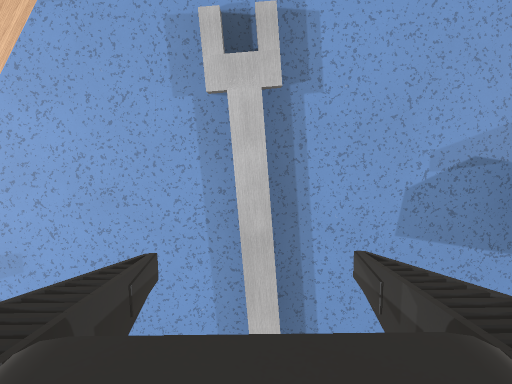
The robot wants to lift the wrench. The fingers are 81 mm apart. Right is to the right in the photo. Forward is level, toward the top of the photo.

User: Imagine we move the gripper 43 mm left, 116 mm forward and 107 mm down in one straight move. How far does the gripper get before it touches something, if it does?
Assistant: About 136 mm

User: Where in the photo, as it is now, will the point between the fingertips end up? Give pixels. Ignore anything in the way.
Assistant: (189, 38)
